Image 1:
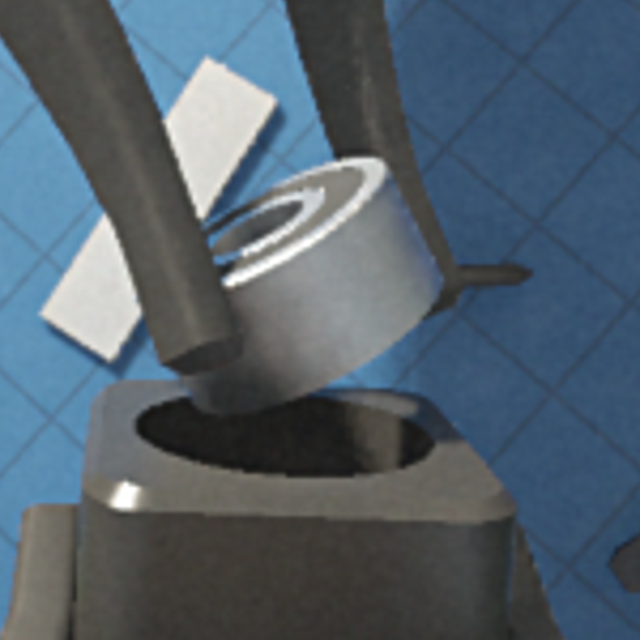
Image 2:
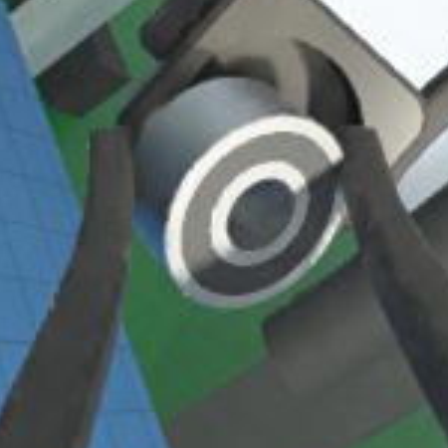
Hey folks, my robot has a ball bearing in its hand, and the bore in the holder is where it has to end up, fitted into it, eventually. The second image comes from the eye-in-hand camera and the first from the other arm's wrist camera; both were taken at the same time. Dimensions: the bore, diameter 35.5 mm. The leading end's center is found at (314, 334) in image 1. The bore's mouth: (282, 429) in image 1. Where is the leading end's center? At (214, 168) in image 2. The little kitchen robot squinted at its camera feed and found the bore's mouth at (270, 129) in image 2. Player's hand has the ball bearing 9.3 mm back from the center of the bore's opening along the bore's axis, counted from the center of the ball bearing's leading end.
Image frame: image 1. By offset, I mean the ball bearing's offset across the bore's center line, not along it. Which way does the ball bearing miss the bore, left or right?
right
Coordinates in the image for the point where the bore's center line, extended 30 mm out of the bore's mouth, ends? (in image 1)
(297, 178)
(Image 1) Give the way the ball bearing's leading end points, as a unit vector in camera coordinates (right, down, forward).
[0.47, 0.86, 0.20]
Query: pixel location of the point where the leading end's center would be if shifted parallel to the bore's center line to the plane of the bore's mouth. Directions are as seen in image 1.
(309, 405)
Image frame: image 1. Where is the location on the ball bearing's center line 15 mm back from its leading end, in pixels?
(259, 232)
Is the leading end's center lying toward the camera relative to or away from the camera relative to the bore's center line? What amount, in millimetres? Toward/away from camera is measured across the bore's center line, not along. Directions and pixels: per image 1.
away, 11.9 mm
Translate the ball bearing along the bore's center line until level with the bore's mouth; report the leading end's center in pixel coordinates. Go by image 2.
(211, 157)
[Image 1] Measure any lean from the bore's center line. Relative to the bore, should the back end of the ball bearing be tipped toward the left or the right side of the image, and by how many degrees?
Toward the right side, 30 degrees
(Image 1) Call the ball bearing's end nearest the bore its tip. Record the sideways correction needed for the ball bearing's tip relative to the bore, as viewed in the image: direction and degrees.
Left, 30°
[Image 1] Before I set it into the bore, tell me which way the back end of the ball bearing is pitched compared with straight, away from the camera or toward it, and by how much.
Toward the camera by 10°
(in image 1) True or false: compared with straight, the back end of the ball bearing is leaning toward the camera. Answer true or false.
true
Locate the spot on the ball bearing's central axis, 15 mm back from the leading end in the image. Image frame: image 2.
(258, 212)
